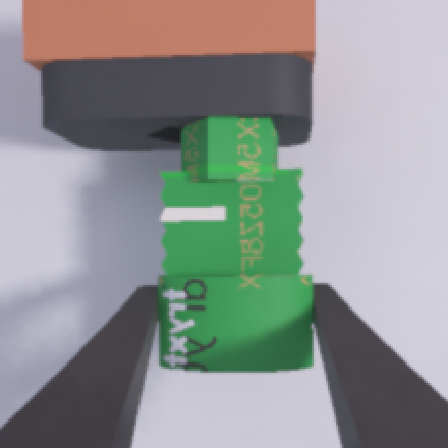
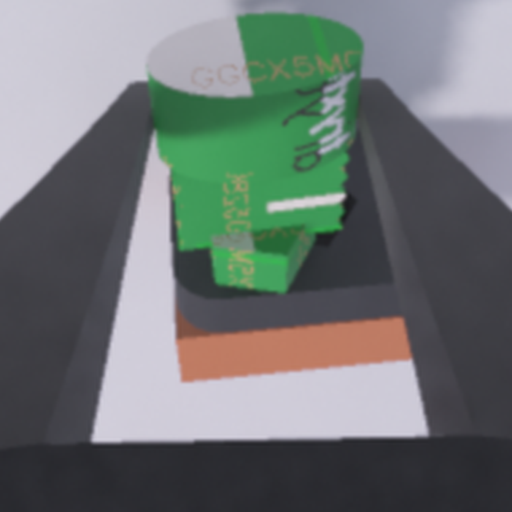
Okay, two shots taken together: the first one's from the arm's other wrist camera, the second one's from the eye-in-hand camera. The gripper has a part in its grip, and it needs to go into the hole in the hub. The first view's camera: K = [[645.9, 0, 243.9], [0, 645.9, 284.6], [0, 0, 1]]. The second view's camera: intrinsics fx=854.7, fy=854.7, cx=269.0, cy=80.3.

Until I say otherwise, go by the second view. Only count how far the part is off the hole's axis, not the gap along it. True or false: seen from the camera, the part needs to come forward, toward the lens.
False
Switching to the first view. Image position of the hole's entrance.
(192, 135)
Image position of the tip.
(232, 126)
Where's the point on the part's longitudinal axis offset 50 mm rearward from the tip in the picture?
(234, 315)
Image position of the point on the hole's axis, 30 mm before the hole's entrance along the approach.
(194, 241)
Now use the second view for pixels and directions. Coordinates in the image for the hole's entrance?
(303, 205)
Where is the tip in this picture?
(258, 250)
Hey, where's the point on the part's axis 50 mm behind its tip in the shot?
(256, 102)
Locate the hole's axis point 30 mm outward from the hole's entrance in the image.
(306, 122)
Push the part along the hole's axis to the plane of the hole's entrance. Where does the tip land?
(258, 250)
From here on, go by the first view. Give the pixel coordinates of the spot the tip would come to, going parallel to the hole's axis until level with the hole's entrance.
(232, 125)
